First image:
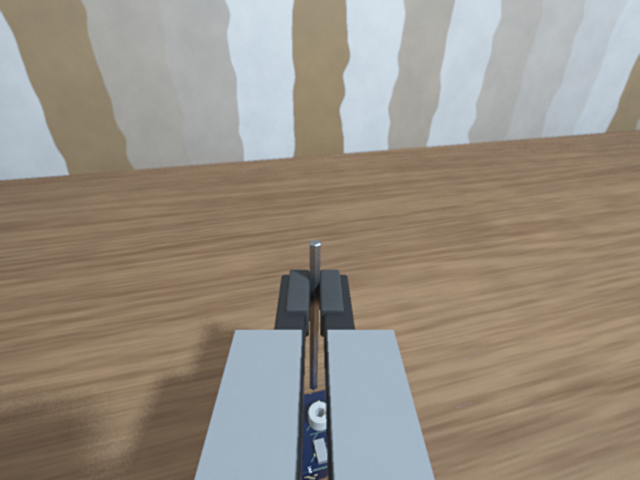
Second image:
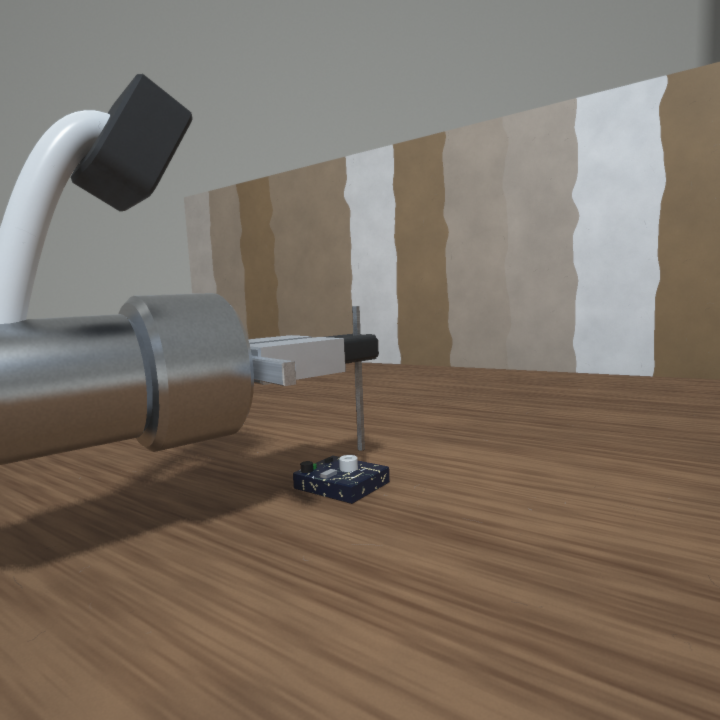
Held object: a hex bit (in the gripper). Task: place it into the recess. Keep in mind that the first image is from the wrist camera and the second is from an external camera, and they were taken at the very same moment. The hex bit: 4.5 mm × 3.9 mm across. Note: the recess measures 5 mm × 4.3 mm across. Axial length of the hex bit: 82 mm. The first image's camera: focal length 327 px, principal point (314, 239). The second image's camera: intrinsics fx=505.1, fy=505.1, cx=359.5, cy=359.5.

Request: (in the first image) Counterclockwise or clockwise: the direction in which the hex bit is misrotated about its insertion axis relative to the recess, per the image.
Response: clockwise

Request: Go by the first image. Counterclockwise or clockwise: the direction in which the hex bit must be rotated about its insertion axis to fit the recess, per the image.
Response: counterclockwise

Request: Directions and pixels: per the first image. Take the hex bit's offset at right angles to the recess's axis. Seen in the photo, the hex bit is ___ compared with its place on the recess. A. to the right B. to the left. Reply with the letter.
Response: B

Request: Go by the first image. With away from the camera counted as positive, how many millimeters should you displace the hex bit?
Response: -12 mm

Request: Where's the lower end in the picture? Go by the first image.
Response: (313, 386)

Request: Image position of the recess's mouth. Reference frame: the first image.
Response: (319, 411)

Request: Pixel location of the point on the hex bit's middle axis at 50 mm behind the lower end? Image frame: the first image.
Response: (314, 310)

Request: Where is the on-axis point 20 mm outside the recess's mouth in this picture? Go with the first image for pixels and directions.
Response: (320, 384)

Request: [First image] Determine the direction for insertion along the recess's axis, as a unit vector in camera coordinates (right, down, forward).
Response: [0.00, 0.86, 0.52]

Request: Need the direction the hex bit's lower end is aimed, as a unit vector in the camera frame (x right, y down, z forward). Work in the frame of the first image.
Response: [-0.01, 0.86, 0.52]

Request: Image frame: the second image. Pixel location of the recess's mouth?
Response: (348, 457)

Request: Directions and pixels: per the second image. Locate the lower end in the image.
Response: (361, 449)

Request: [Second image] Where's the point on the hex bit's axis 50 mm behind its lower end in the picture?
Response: (358, 364)

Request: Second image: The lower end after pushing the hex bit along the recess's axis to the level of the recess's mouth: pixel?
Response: (361, 451)

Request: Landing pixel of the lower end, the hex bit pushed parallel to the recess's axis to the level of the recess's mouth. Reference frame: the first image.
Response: (313, 388)

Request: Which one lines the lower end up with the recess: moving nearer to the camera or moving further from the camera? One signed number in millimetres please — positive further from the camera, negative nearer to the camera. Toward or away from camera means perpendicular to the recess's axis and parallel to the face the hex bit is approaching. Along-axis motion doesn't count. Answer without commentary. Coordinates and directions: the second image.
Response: -10

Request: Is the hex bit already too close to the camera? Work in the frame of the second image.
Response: No
